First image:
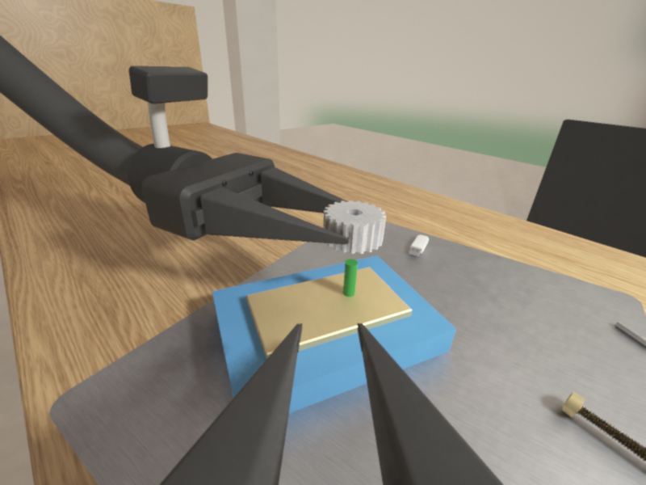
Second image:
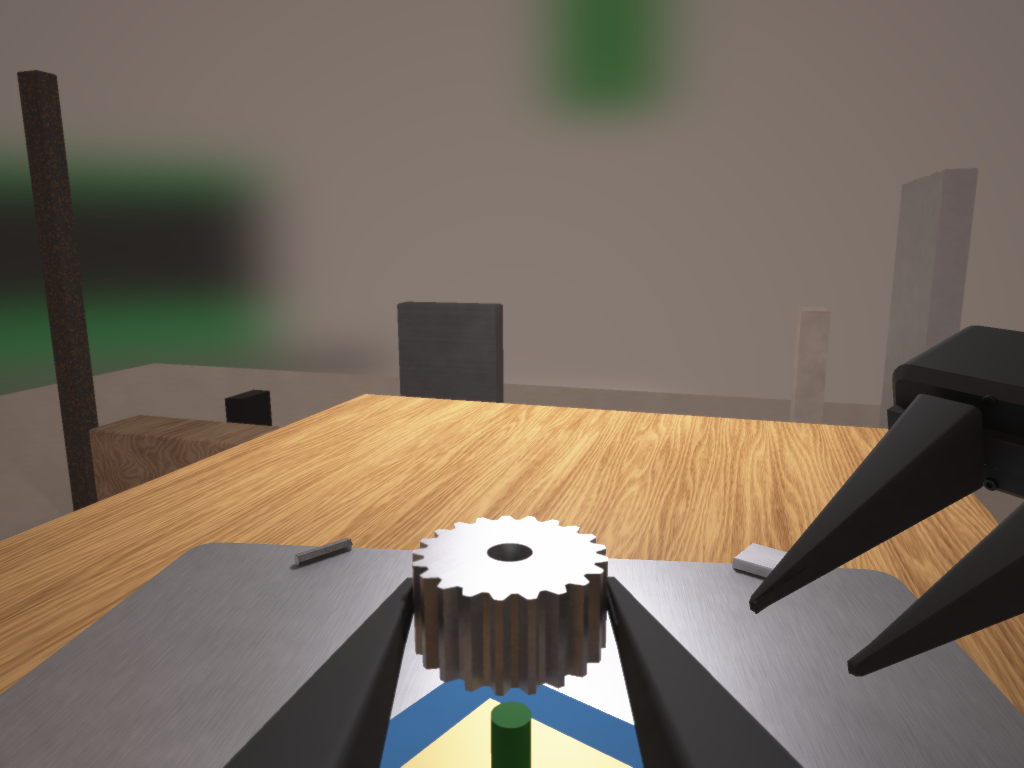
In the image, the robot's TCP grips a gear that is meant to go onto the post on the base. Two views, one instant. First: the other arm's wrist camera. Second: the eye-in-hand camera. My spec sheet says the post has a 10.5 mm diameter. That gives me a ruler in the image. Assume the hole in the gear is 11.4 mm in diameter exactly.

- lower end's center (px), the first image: [352, 238]
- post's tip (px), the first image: [351, 262]
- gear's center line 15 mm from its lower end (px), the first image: [354, 221]
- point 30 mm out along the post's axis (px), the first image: [354, 229]
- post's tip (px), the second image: [510, 714]
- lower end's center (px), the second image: [510, 637]
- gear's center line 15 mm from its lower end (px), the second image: [510, 581]
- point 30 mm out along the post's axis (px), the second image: [510, 605]
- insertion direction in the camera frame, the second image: [0.00, 0.98, 0.20]
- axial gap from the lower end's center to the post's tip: 2.19 cm
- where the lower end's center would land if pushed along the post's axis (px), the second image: [510, 716]
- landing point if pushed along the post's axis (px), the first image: [350, 261]
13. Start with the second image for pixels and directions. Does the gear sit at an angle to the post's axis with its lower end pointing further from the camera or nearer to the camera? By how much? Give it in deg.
0 degrees
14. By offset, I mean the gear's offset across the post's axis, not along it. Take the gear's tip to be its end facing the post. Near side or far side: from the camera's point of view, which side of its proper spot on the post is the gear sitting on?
Near side
